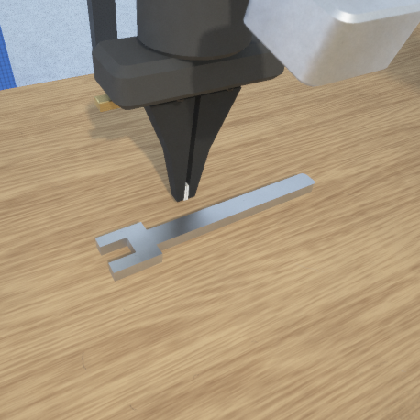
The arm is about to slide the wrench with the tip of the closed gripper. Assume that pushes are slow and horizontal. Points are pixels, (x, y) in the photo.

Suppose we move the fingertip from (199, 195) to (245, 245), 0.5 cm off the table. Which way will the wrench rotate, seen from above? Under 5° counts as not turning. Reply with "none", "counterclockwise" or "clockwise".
clockwise
